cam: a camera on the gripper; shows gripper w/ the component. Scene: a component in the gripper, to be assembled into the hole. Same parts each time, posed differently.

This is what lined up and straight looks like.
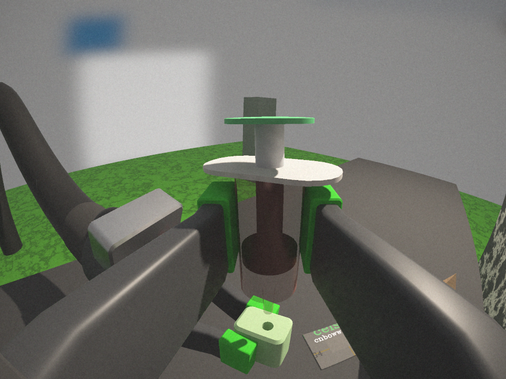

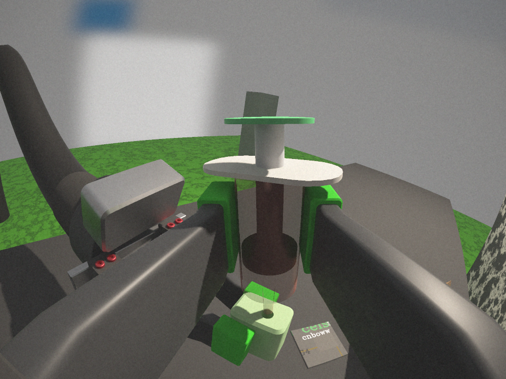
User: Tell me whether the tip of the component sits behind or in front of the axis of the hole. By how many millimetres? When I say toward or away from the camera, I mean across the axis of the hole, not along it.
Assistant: 1.4 mm behind
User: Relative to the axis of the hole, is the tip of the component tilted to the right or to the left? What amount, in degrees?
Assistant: 6° right
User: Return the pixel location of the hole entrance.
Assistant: (267, 314)
